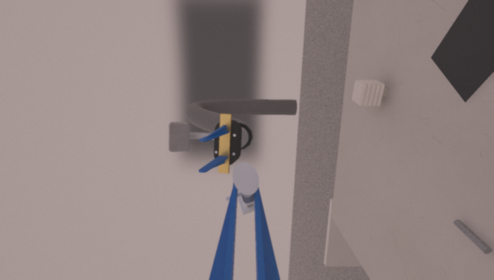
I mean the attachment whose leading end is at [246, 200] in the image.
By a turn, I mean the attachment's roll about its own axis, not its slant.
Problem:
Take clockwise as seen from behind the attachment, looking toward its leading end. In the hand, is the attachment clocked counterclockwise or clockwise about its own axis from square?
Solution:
Counterclockwise
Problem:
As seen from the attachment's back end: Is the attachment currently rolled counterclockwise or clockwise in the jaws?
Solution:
Counterclockwise
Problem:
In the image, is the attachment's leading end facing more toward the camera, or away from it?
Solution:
Away
